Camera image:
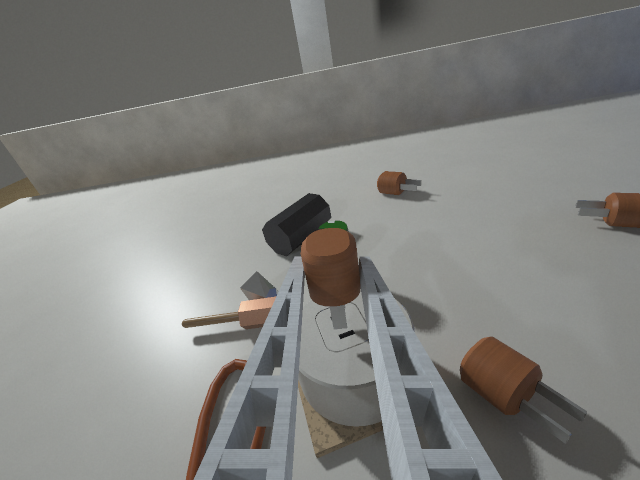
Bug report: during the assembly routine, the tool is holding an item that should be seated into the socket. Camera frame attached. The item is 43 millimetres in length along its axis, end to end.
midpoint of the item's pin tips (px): [339, 318]
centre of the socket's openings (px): [342, 325]
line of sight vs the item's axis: 45°
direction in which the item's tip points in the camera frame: [0.15, 0.85, 0.51]
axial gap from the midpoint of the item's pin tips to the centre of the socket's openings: 7.7 mm
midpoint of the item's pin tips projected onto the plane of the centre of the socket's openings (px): [341, 328]

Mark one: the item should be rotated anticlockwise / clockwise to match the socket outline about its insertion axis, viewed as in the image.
anticlockwise

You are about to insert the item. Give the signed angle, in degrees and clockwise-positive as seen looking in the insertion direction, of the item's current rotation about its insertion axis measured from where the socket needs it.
+16°

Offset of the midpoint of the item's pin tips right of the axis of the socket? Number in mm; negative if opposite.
-0.5

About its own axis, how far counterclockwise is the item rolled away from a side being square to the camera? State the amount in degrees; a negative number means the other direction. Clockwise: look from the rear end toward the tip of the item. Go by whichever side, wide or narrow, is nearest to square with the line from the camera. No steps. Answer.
-4

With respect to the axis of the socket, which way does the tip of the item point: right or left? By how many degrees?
left, 2°

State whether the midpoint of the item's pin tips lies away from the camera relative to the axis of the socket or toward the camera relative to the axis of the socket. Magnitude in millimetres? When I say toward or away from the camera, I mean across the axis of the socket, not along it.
toward, 2.4 mm
